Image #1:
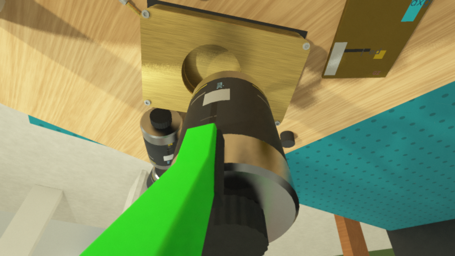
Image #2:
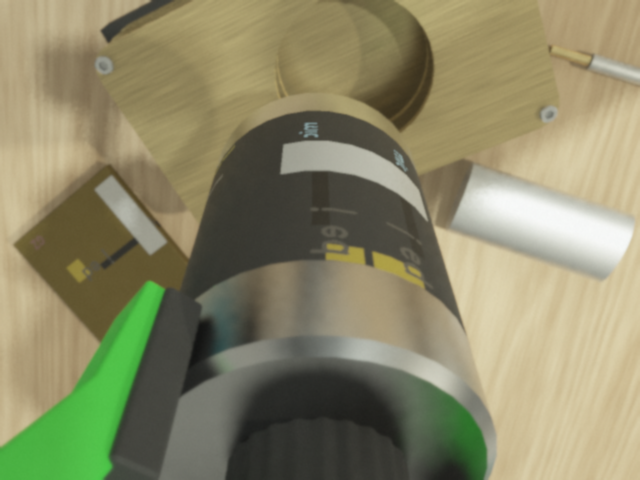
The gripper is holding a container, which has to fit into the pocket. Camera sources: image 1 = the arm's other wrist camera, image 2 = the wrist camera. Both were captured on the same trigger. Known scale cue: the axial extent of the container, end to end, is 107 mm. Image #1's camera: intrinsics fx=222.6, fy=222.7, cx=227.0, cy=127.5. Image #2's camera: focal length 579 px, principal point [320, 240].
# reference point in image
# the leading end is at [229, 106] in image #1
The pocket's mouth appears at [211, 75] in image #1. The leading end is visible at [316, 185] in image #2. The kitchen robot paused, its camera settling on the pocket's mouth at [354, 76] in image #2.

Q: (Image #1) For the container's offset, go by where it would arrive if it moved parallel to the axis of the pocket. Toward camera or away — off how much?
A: 2.1 mm toward the camera.
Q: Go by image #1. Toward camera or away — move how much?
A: 2.1 mm away from the camera.
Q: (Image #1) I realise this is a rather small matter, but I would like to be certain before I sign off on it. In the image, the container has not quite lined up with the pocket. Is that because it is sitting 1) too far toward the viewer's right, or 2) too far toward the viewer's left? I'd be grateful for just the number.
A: 1
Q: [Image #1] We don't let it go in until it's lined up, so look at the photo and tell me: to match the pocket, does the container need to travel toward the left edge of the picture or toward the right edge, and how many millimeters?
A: Toward the left edge, 17.5 mm
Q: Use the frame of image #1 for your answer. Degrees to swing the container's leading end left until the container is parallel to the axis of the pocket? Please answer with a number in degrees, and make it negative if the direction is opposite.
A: 0
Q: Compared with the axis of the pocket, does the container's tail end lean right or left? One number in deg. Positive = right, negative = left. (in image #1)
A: 0
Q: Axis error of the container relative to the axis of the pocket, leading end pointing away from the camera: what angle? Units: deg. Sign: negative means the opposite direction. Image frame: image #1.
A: 0
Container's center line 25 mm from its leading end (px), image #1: [229, 124]
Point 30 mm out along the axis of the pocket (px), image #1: [209, 87]
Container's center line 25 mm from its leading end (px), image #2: [316, 232]
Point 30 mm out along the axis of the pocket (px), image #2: [358, 106]
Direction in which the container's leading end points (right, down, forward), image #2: [-0.01, -0.57, 0.82]
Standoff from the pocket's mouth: 65.5 mm
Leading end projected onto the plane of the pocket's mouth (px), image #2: [317, 103]
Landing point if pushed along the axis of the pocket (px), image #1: [228, 74]
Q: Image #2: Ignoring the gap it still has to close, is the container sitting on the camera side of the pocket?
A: No
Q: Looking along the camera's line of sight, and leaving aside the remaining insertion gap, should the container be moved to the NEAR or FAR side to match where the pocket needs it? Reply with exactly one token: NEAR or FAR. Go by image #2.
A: NEAR
